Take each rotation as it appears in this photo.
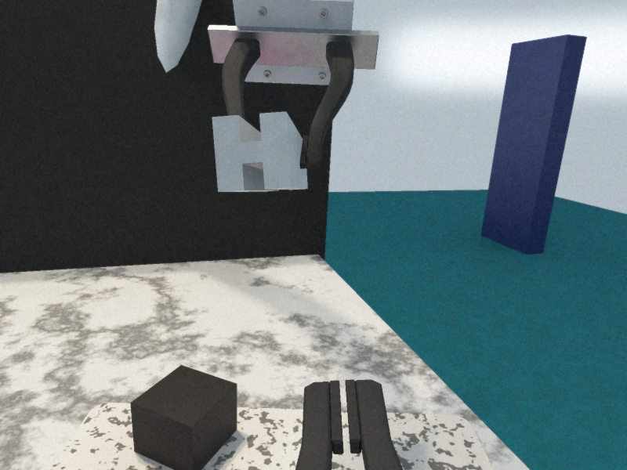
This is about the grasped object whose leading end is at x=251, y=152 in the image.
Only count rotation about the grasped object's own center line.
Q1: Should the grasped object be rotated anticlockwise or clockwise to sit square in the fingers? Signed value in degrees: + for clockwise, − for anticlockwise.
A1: 6.7
